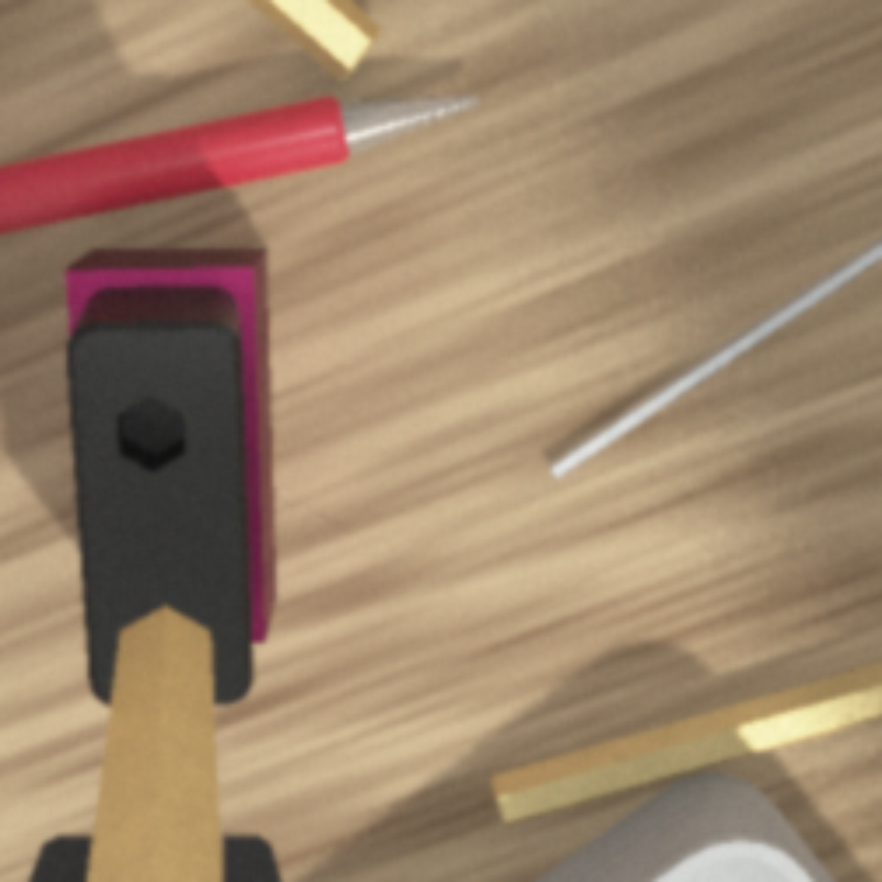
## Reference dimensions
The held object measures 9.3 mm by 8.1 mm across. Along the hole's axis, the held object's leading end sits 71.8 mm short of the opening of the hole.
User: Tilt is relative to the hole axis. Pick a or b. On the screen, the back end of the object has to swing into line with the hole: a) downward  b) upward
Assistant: a

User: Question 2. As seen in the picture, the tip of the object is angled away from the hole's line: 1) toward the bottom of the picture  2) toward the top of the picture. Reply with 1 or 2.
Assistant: 1

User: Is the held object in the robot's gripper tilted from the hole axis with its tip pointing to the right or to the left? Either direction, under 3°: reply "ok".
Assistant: ok

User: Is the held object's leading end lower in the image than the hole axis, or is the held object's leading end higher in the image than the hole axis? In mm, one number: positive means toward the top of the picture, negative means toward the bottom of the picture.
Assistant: -6

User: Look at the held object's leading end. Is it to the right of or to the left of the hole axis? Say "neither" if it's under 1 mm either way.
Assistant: right

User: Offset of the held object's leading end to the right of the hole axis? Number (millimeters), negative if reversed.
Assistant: 3

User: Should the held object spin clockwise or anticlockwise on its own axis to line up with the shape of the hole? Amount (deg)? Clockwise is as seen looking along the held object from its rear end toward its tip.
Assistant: 2° anticlockwise
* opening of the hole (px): [151, 434]
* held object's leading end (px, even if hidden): [166, 655]
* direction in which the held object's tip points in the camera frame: [-0.09, -0.33, 0.94]
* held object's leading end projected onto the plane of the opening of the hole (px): [180, 482]
